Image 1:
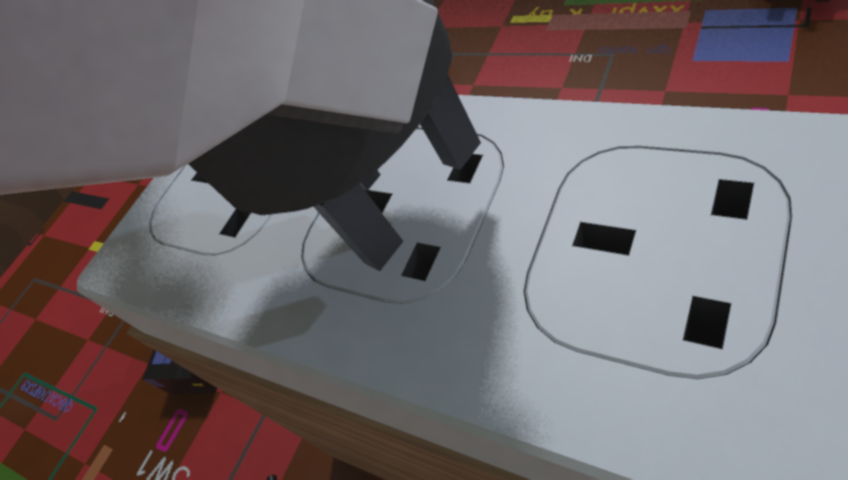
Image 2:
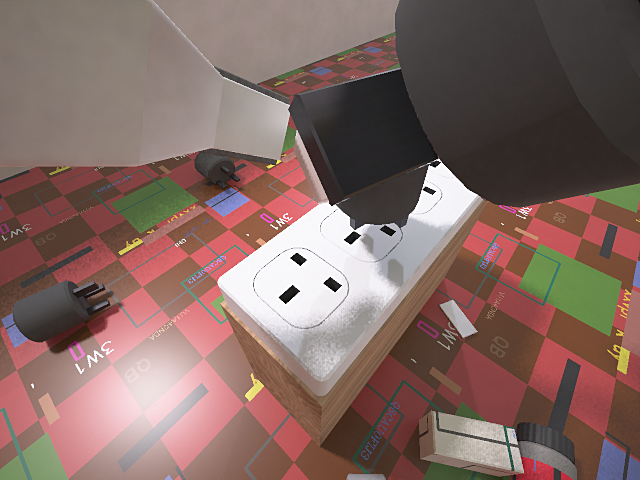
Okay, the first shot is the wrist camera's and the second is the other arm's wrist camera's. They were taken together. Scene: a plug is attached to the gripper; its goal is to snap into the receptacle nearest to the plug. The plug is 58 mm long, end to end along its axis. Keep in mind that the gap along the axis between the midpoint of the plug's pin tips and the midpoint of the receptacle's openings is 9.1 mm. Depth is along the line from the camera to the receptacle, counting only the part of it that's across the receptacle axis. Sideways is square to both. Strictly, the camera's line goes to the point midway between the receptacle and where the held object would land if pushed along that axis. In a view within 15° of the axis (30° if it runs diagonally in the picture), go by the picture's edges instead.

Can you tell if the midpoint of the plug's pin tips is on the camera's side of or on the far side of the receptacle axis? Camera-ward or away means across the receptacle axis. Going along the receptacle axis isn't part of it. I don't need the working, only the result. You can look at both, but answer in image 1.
Camera's side

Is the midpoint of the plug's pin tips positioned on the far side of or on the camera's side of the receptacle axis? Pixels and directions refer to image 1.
Camera's side

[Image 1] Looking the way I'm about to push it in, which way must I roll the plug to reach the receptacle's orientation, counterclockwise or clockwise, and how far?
Counterclockwise, 15°.

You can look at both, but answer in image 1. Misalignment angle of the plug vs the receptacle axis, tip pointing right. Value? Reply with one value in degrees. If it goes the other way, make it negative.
5

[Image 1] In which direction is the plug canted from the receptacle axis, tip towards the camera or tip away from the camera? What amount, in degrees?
Towards, 5°

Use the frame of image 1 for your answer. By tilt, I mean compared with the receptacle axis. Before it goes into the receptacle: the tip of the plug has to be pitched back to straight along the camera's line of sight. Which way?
Away from the lens
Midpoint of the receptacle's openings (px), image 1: (400, 205)
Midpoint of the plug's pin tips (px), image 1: (388, 189)
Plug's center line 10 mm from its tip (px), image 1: (360, 150)
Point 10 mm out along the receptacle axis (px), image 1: (381, 171)
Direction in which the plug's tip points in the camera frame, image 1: [0.42, 0.55, 0.72]
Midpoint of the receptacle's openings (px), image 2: (360, 230)
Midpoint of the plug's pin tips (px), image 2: (370, 218)
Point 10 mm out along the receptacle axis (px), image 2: (363, 216)
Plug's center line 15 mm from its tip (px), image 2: (372, 197)
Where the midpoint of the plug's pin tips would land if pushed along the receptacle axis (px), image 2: (367, 230)
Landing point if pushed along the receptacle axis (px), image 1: (405, 219)

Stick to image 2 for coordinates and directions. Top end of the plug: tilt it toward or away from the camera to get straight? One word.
away

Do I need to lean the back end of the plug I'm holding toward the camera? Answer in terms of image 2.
No.

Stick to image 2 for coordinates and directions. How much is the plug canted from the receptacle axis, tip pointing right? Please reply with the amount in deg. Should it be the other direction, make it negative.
3
